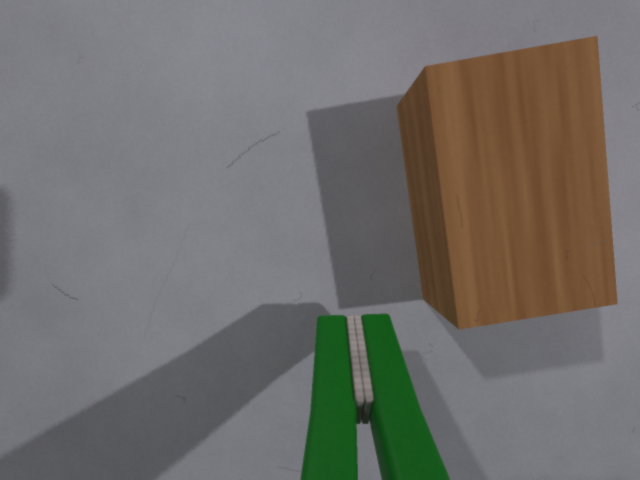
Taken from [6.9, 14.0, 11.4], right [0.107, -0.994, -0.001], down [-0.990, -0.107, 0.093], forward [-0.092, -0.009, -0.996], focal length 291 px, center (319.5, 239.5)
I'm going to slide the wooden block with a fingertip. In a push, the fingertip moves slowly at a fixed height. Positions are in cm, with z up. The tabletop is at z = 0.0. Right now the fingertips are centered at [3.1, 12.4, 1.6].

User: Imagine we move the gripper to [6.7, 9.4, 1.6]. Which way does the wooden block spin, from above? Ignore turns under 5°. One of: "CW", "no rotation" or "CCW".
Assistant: CCW

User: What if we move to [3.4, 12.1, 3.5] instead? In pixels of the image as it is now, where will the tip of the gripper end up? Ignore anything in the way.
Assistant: [374, 343]

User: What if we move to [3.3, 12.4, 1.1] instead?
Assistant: [351, 317]
